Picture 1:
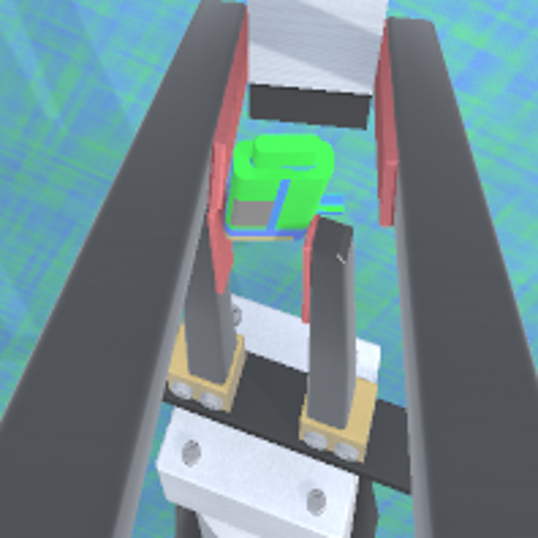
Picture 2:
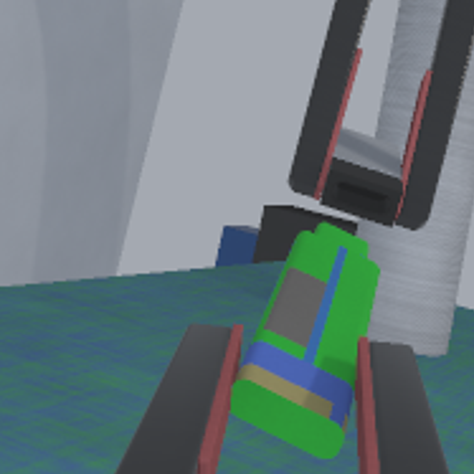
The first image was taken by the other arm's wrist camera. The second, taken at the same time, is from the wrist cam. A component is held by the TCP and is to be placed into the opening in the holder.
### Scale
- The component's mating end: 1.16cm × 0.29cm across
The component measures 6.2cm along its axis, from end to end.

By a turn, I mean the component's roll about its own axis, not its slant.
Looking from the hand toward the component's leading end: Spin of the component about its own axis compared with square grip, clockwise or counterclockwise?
Clockwise
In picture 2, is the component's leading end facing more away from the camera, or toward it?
Away
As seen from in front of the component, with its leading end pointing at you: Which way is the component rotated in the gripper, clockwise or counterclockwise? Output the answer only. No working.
Counterclockwise
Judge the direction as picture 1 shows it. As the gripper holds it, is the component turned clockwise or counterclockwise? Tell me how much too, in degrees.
Counterclockwise, 17.5°
